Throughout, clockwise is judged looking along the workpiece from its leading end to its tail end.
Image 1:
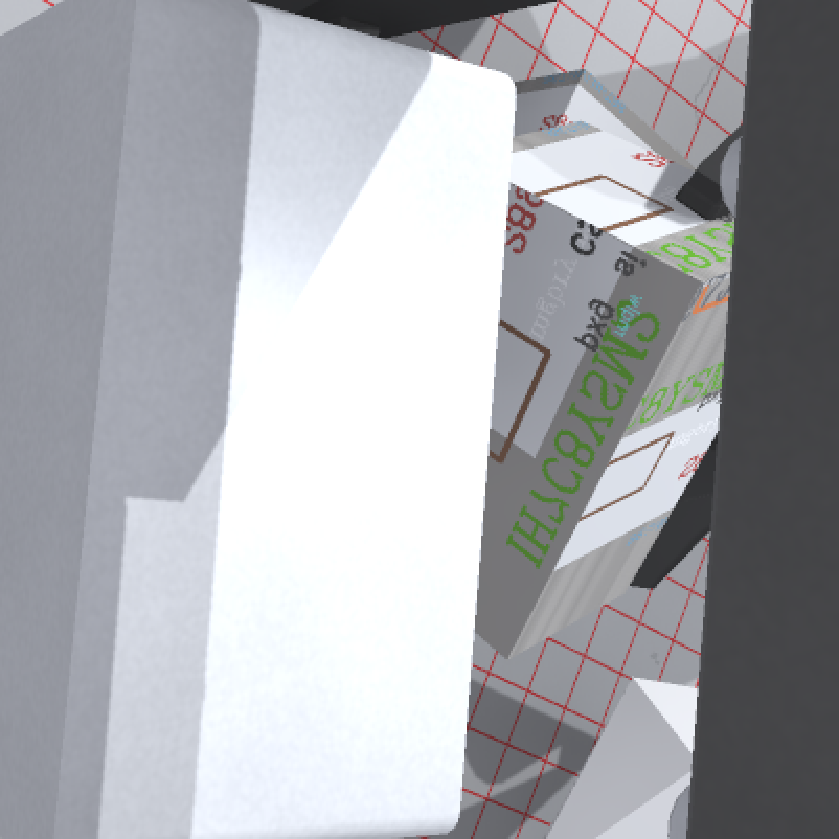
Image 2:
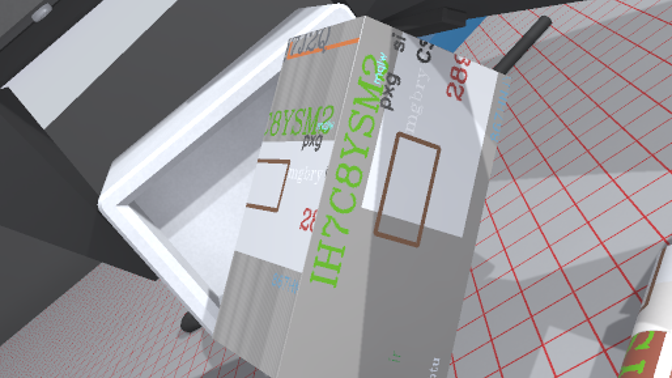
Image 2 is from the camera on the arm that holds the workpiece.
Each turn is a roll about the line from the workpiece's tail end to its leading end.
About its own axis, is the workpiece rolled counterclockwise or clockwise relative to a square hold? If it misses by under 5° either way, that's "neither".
counterclockwise
